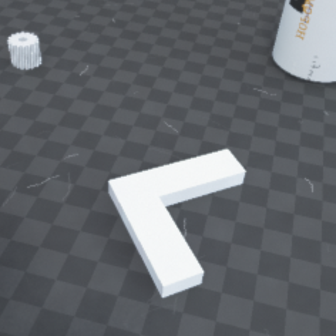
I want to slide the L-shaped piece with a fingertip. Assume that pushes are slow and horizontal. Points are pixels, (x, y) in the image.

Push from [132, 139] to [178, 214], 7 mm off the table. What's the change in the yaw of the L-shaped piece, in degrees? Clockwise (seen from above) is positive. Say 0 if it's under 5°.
0
